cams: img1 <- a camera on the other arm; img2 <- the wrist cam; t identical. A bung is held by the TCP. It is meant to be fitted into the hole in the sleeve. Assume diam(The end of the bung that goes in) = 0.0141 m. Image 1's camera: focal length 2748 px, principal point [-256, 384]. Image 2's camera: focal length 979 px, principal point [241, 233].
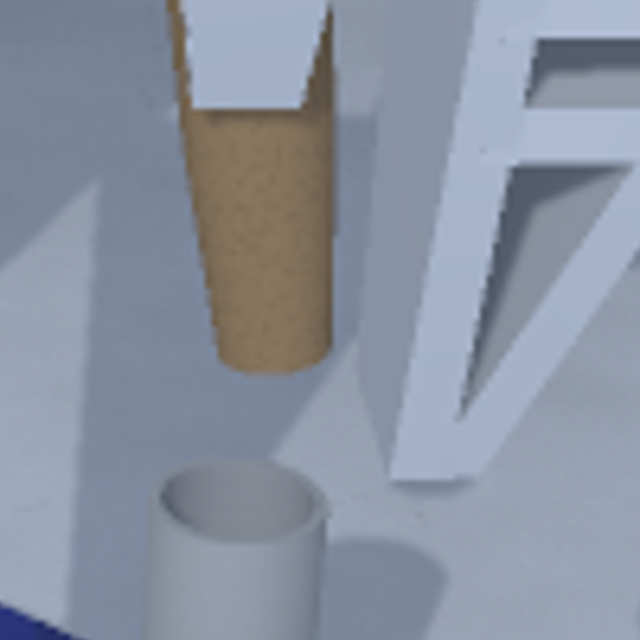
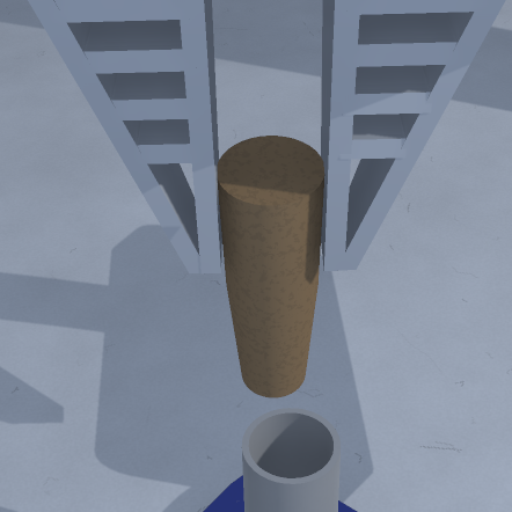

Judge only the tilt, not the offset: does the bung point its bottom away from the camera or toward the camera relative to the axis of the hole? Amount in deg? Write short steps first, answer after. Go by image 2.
If it were straight, the bung would be seen about 45° from end-on
It's seen about 38° from end-on
Its rear end leans 45 - 38 = 7° toward the camera, so its bottom points away from the camera
=> away, 7°
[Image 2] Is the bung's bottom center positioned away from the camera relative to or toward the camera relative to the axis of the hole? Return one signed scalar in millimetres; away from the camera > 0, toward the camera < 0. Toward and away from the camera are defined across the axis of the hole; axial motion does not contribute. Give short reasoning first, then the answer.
Image 2: bottom at [273, 371], hole at [291, 444]
Image 1: bottom at [274, 349], hole at [238, 499]
Let g be the gap along the axis, d the offset away from image 2's camera, and s the offset to the right in image 2
s ≈ -2.9 mm
In image 2 it looks 11.9 mm out along the axis: 0.66 g + 0.75 d + 0.01 s = 11.9
In image 1 it looks 2.4 mm across the axis (right is positive): 1.0 d + 0.07 s = 2.4
Solving: g = 15.1 mm, d = 2.6 mm
=> 2.6
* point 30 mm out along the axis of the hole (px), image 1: [257, 218]
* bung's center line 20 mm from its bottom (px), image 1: [260, 157]
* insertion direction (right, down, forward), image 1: [0.02, 0.89, 0.46]
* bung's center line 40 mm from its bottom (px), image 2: [270, 193]
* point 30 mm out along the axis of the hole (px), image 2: [291, 315]
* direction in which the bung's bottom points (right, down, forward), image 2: [0.03, 0.72, 0.69]
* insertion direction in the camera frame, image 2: [0.03, 0.80, 0.59]
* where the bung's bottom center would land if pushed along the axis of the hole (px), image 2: [274, 432]
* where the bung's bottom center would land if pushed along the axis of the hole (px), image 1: [264, 485]
